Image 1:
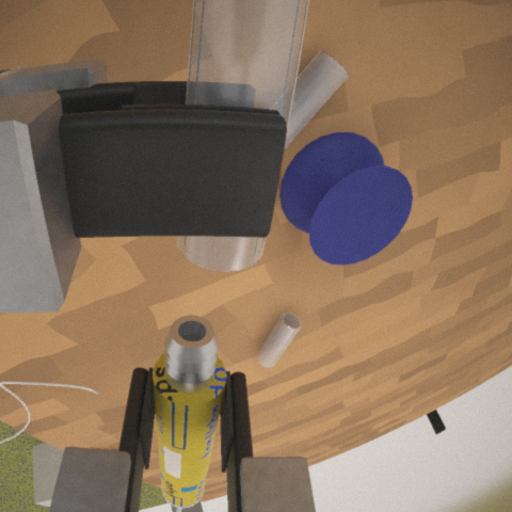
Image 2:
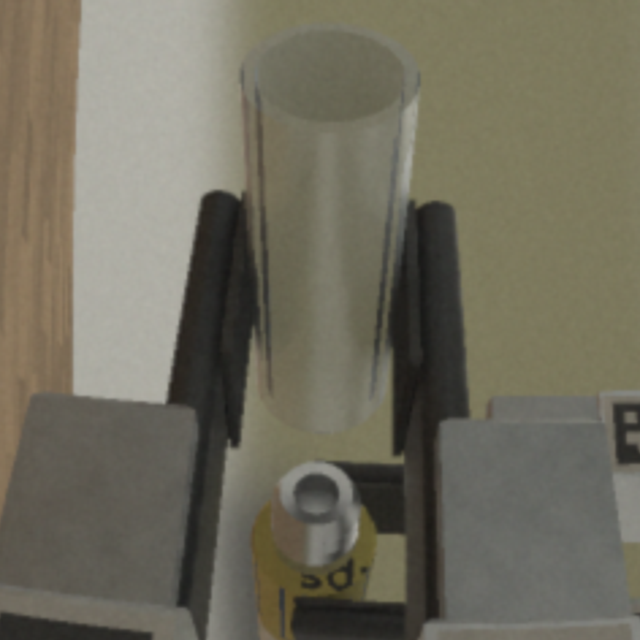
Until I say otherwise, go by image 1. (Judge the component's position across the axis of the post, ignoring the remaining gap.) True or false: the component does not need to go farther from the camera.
True
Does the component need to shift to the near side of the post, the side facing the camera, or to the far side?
near
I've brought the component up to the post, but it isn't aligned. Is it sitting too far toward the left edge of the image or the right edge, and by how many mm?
The right edge, 4 mm
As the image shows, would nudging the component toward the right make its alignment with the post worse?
Yes
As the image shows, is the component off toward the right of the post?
Yes
